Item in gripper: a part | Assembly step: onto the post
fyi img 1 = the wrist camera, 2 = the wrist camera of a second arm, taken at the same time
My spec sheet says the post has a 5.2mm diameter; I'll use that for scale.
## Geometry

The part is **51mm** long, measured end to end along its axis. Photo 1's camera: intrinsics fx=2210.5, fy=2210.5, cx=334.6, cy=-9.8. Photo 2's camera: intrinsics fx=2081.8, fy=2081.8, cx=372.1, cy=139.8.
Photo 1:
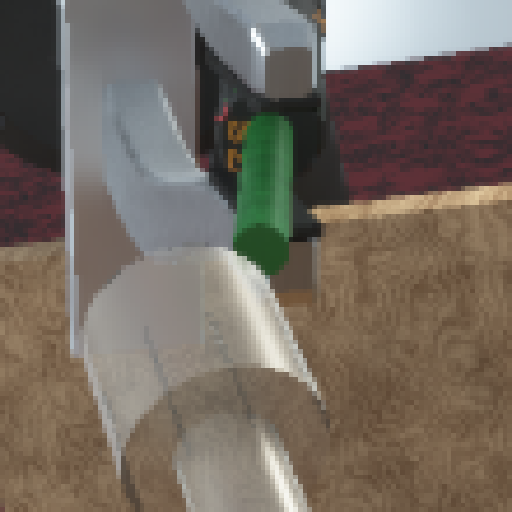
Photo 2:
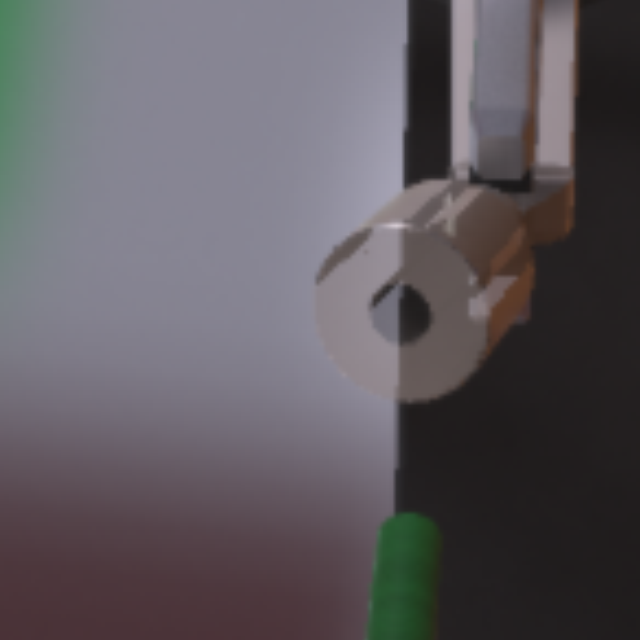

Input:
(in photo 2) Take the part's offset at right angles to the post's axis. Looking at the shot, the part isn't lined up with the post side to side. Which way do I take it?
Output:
Right
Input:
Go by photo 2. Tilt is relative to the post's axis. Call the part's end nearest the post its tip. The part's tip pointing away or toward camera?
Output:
toward
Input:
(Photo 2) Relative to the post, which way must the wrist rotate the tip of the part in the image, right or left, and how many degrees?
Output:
Right, 14 degrees
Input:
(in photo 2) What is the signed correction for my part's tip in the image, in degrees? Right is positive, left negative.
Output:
14°
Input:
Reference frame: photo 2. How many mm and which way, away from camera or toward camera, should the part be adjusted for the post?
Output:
5.8 mm away from the camera.
